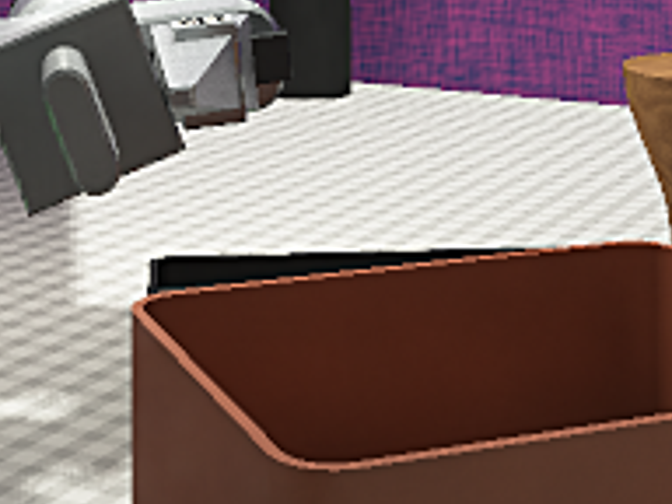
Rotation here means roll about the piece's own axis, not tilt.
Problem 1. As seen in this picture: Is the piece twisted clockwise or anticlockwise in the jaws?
Anticlockwise
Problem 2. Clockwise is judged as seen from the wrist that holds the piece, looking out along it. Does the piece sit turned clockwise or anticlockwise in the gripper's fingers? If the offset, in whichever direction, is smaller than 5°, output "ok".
Clockwise
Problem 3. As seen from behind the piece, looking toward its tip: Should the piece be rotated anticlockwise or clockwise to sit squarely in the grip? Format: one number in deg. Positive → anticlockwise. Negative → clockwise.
15
